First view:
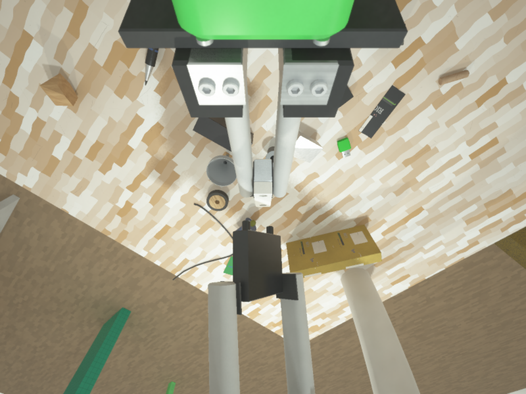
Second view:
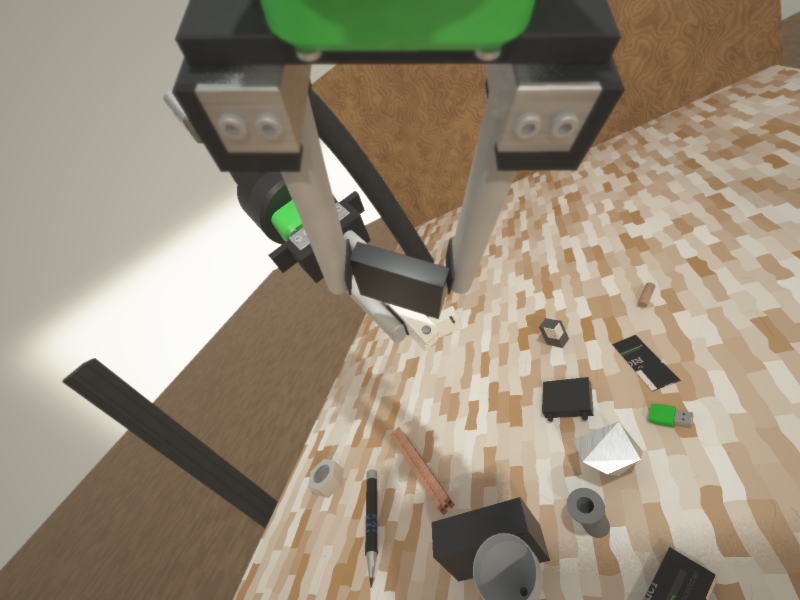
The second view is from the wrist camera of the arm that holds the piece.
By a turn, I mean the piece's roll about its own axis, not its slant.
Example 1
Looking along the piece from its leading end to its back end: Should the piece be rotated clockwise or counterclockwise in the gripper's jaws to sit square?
clockwise
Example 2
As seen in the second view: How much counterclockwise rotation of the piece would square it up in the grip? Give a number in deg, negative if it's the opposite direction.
20
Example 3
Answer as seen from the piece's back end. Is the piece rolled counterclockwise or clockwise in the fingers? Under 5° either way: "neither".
clockwise
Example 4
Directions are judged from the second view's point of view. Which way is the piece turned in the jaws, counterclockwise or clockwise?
clockwise
